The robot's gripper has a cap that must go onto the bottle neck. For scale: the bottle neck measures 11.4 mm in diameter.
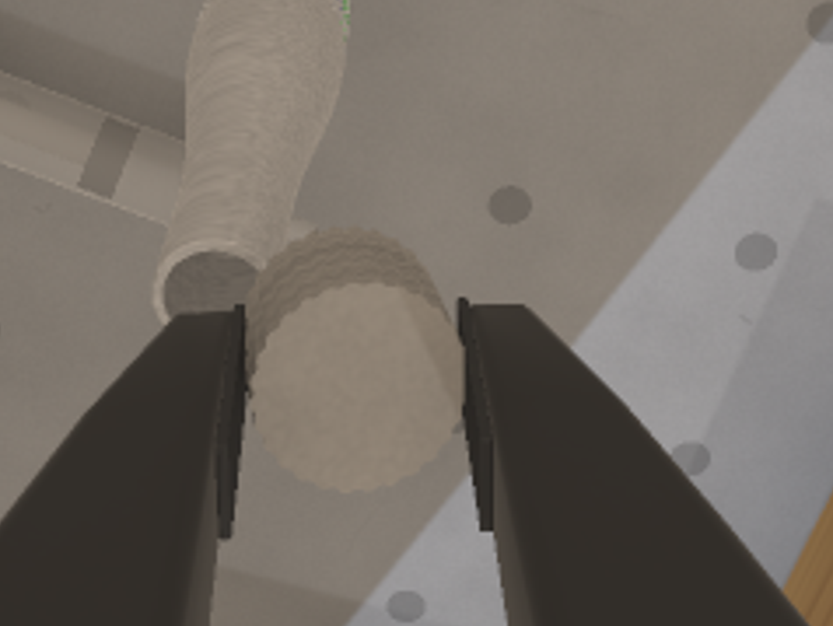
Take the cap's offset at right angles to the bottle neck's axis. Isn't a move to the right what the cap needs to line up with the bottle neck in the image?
No

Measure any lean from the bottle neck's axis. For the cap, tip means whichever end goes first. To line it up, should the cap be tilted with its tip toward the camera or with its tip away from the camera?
Tilt it 10° with its tip toward the camera.

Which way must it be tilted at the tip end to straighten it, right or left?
right

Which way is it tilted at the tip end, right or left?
left

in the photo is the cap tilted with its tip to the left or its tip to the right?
left
